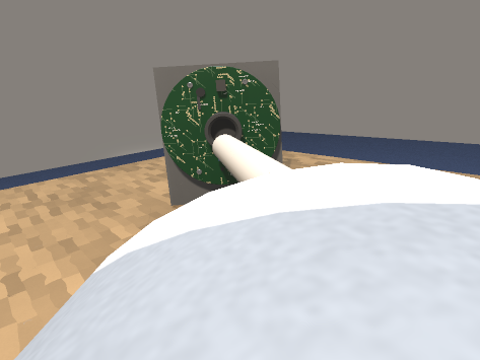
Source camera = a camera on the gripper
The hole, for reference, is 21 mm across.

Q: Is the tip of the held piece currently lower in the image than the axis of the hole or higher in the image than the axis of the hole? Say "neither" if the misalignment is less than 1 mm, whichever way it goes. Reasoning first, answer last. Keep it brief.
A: Tip at (225,147), hole at (223,131)
Gap along the axis ≈ 2.2 mm
Pushed straight in, it lands at (225,146)
Its miss has a component of 15.1 px toward the bottom of the picture
Scale that way ≈ 1.22 px/mm
Offset = 15.1 / 1.22 = 12.4 mm
So: Lower
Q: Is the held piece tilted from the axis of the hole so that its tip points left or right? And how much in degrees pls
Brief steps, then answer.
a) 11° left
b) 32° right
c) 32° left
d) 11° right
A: Tip at (225,147)
50 mm back along its center line: (239,158)
If it were straight, that would be at (224,160)
The difference has a component of 15.0 px right
At about 1.54 px/mm, that's 15.0 / 1.54 = 9.7 mm
Its tail end leans asin(9.7 / 50) = 11° that way, so its tip points left
So: a
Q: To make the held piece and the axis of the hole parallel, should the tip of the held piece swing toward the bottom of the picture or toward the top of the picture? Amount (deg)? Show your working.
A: Tip at (225,147)
50 mm back along its center line: (239,158)
If it were straight, that would be at (224,160)
The difference has a component of 1.8 px toward the top of the picture
At about 1.5 px/mm, that's 1.8 / 1.5 = 1.2 mm
Its tail end leans asin(1.2 / 50) = 1° that way, so its tip points toward the bottom of the picture
So: Up, 1°
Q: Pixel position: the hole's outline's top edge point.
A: (223,118)
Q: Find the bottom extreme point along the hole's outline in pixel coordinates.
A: (223,144)
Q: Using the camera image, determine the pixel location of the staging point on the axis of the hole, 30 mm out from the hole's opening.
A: (222,136)
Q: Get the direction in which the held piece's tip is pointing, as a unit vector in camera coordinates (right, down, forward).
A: [-0.27, -0.19, 0.95]
